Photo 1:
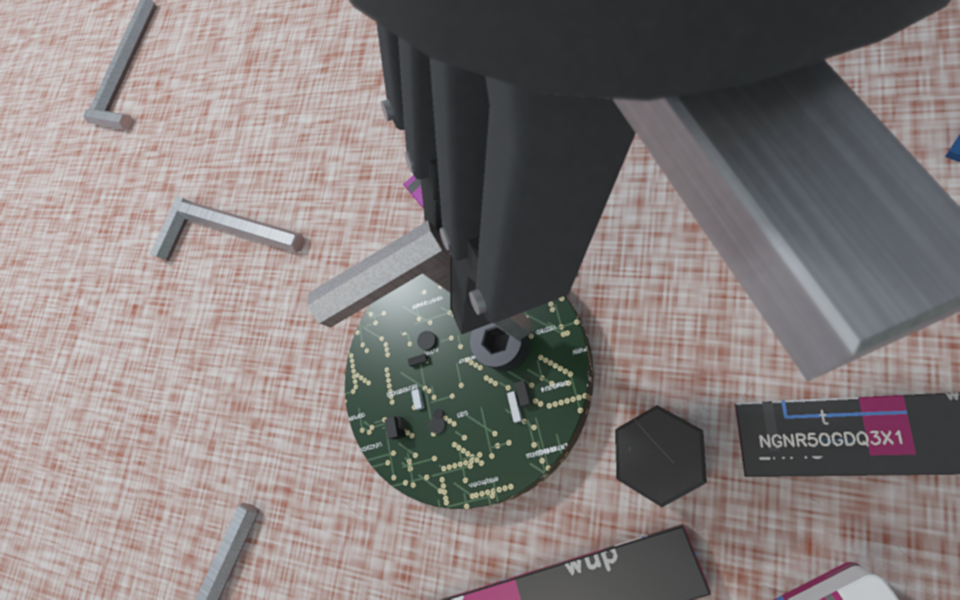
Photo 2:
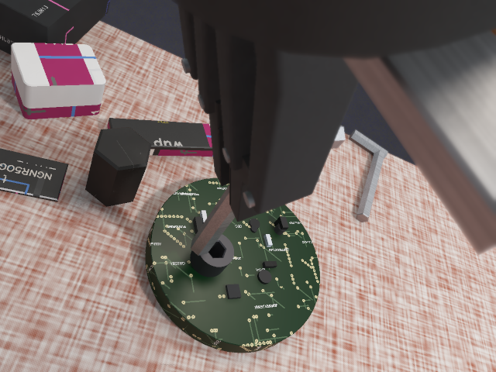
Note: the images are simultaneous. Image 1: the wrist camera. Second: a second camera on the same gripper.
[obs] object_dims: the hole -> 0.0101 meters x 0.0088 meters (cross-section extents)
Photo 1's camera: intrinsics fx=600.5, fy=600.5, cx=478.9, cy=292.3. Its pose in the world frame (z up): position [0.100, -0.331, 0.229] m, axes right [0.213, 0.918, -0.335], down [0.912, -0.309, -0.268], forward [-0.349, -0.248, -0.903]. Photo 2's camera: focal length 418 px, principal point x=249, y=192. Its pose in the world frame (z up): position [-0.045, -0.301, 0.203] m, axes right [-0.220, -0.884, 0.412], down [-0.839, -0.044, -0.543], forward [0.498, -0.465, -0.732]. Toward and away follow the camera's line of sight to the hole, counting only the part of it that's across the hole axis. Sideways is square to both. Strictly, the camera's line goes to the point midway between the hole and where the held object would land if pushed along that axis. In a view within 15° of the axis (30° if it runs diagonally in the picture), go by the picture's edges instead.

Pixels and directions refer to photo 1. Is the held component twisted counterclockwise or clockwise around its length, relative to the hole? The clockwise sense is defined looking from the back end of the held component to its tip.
Counterclockwise

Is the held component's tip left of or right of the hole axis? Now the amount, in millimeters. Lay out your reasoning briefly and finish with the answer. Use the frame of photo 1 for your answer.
Tip at x=519, y=327, hole at x=495, y=339
Gap along the axis ≈ 3.7 mm
Pushed straight in, it lands at x=522, y=329
Its miss has a component of 27.1 px right
Scale that way ≈ 2.65 px/mm
Offset = 27.1 / 2.65 = 10.2 mm
Answer: Right, 10.2 mm

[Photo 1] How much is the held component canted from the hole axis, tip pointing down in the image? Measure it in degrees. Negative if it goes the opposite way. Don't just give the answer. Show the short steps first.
Tip at x=519, y=327
50 mm back along its center line: x=470, y=288
If it were straight, that would be at x=470, y=288
The difference has a component of 0.0 px down in the image
At about 3.43 px/mm, that's 0.0 / 3.43 = 0.0 mm
Its back end leans asin(0.0 / 50) = 0° that way
Answer: 0

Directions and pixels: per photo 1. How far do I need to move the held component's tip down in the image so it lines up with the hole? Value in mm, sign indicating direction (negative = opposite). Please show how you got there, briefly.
Tip at x=519, y=327, hole at x=495, y=339
Gap along the axis ≈ 3.7 mm
Pushed straight in, it lands at x=522, y=329
Its miss has a component of 8.3 px up in the image
Scale that way ≈ 2.7 px/mm
Offset = 8.3 / 2.7 = 3.1 mm
Answer: 3.1

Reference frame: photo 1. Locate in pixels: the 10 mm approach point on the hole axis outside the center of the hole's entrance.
x=486, y=334

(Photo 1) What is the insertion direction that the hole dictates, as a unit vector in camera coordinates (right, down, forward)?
[0.33, 0.27, 0.90]

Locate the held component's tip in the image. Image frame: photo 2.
x=199, y=247

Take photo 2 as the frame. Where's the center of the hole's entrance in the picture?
x=216, y=249

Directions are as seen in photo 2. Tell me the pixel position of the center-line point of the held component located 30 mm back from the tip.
x=221, y=216

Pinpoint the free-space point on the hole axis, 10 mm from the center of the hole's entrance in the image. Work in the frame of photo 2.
x=223, y=240

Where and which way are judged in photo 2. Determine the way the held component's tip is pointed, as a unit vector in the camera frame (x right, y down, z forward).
[-0.41, 0.54, 0.73]

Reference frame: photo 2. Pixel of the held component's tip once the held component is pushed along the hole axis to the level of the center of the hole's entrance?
x=196, y=250
